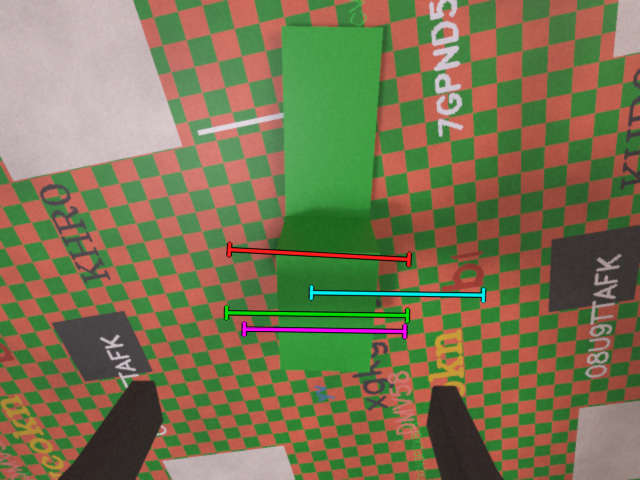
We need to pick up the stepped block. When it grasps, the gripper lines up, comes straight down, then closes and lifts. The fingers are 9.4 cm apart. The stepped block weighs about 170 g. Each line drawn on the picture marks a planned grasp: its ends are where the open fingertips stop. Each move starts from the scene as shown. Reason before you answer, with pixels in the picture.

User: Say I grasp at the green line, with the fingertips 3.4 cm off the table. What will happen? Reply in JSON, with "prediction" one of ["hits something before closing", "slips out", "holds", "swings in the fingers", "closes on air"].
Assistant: Open fingertips: (226, 312) and (407, 315)
Way in: clear.
The fingers overlap it by 1.9 cm from their tips.
Width at the pads: 4.4 cm
Once gripped, the pads press on it head-on.
Weight: about 170 g
Center of mass: (326, 257), 2.7 cm horizontally from the middle of where it's gripped
The pads can hold that.
Answer: {"prediction": "holds"}

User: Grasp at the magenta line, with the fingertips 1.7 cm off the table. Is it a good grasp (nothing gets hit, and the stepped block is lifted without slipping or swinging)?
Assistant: Open fingertips: (244, 329) and (404, 331)
Way in: clear.
The fingers overlap it by 3.6 cm from their tips.
Width at the pads: 4.4 cm
Once gripped, the pads press on it head-on.
Weight: about 170 g
Center of mass: (326, 257), 4.7 cm horizontally from the middle of where it's gripped
The pads can hold that.
Answer: Yes.

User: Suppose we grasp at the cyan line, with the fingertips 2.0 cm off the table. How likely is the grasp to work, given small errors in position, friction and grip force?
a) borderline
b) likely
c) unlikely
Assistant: Open fingertips: (311, 292) and (483, 295)
Way in: a finger hits the stepped block at (306, 346).
Answer: c
